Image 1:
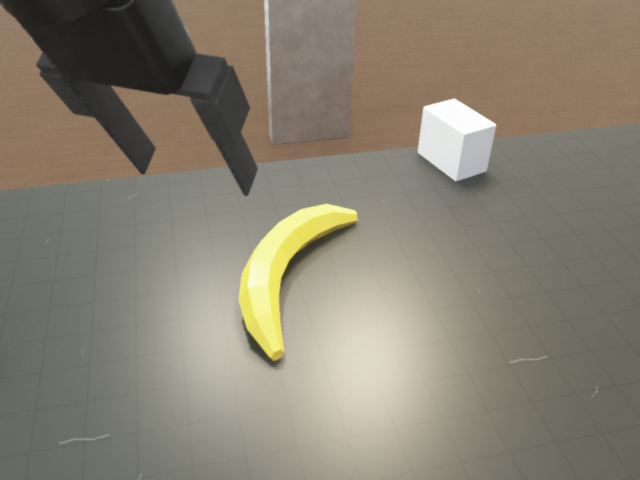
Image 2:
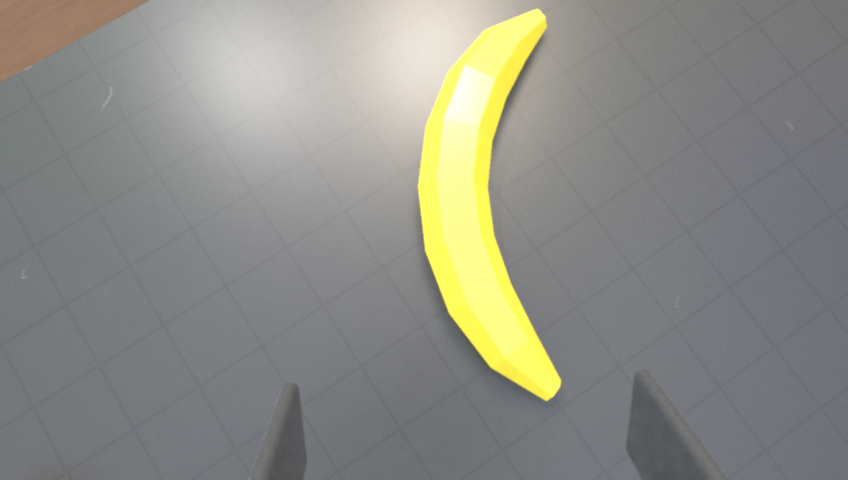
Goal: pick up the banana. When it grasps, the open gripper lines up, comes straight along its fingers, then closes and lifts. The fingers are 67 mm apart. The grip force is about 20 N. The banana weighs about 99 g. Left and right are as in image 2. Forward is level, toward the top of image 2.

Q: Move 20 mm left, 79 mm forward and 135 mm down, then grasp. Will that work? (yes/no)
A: no
